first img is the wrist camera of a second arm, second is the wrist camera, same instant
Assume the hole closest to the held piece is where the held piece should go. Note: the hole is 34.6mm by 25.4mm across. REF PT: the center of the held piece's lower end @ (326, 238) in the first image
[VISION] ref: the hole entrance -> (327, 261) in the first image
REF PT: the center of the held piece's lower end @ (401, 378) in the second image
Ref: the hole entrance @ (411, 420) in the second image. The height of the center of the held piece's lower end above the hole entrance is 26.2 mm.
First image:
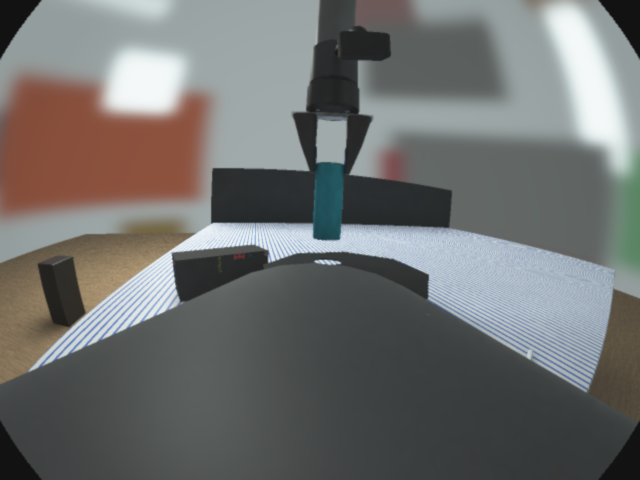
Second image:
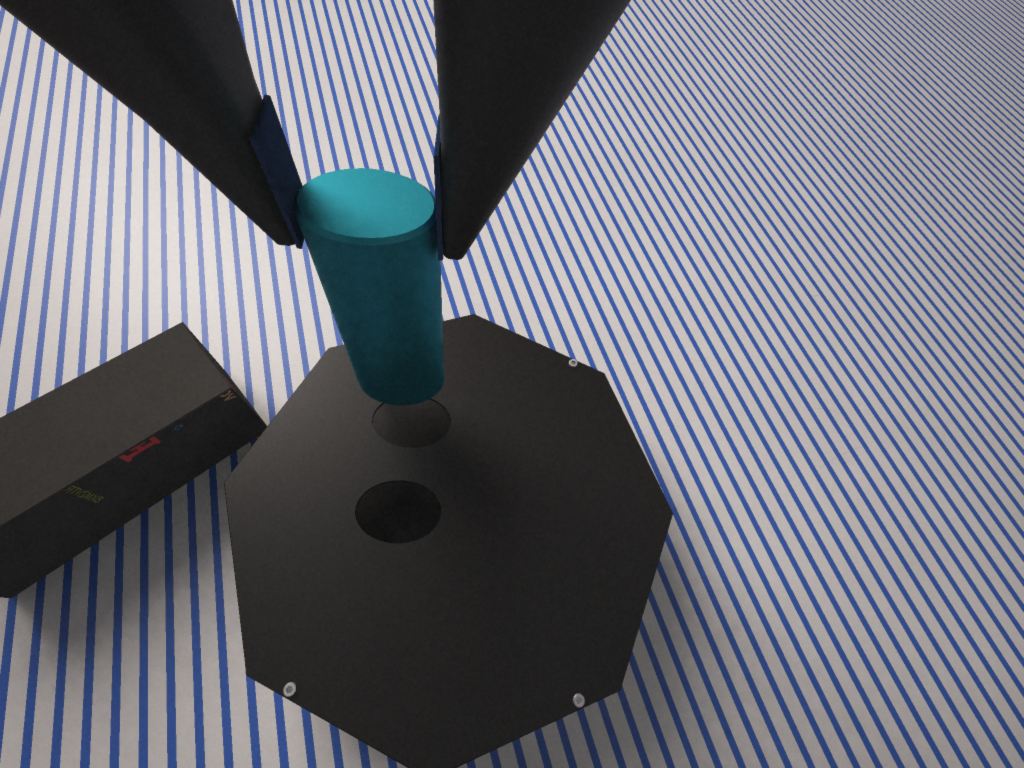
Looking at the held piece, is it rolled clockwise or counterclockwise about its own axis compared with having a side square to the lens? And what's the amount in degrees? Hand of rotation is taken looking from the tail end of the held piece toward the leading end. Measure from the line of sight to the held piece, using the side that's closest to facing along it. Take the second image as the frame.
16 degrees clockwise
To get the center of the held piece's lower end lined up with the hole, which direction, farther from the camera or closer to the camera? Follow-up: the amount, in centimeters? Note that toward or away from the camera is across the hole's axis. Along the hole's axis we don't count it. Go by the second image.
0.78 cm closer
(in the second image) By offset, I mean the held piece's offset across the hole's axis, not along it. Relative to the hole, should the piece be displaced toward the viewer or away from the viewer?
Toward the viewer
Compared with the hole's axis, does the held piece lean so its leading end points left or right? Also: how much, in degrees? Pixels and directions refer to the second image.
0 degrees
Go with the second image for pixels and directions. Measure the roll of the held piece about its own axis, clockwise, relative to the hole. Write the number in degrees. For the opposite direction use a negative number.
-2
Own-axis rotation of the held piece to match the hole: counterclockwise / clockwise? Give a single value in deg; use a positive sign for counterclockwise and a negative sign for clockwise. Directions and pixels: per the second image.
-2
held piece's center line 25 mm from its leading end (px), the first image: (327, 218)
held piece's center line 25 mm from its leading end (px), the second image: (395, 346)
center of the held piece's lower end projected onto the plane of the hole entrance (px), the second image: (407, 405)
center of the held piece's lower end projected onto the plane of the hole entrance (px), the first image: (325, 259)
